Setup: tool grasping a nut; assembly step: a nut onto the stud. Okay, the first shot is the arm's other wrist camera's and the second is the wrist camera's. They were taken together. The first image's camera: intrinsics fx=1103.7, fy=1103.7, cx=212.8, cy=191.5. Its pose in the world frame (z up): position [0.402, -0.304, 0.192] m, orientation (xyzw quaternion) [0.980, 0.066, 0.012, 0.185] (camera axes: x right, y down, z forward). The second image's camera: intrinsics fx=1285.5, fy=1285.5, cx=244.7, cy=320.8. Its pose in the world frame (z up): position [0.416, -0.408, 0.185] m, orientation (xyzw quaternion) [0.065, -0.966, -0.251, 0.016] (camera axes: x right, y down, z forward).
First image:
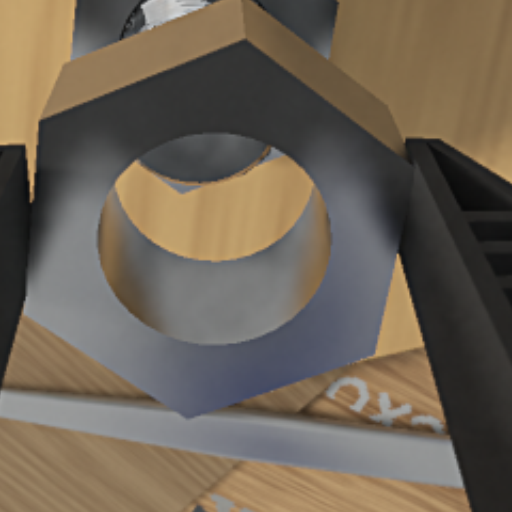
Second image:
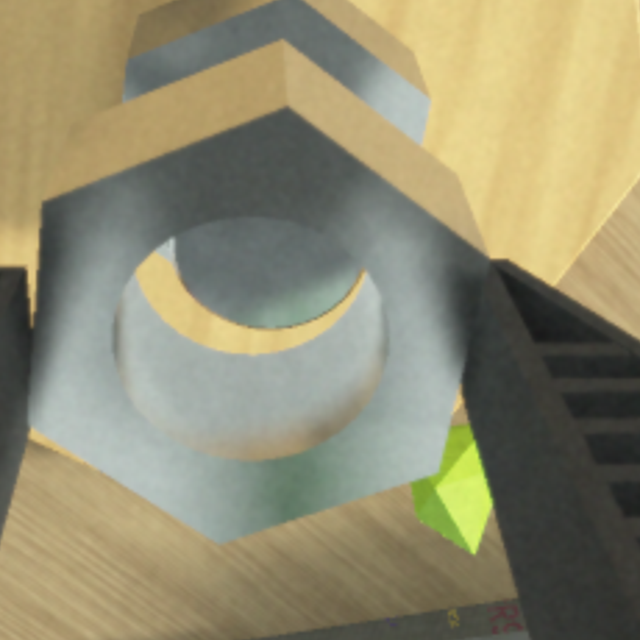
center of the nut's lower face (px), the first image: (214, 170)
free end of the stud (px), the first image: (197, 104)
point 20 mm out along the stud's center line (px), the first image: (194, 156)
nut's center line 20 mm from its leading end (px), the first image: (214, 241)
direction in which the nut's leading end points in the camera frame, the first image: [0.00, -0.39, 0.92]
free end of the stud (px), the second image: (270, 243)
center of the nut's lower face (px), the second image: (250, 249)
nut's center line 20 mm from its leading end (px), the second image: (250, 342)
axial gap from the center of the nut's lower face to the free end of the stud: 11.5 mm
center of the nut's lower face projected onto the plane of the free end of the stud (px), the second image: (250, 204)
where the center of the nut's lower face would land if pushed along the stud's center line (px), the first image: (214, 140)

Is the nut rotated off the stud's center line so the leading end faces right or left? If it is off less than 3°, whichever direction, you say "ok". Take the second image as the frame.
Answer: ok

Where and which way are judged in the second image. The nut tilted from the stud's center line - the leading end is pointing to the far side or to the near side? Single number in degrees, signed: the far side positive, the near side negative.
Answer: 1.6

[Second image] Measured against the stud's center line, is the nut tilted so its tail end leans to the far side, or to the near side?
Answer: near side

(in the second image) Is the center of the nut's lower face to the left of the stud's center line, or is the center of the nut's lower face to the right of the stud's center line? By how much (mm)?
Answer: left, 2.1 mm

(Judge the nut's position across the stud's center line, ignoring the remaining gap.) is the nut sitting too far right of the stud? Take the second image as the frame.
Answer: no

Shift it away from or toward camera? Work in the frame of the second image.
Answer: Away

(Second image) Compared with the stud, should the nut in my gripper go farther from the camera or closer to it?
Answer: It should go farther from the camera.

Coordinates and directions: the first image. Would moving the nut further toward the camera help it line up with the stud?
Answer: Yes

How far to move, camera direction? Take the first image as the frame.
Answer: 4.8 mm toward the camera.

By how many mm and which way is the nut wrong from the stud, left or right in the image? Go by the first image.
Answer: 2.3 mm right

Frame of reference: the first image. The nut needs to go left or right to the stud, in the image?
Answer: Left
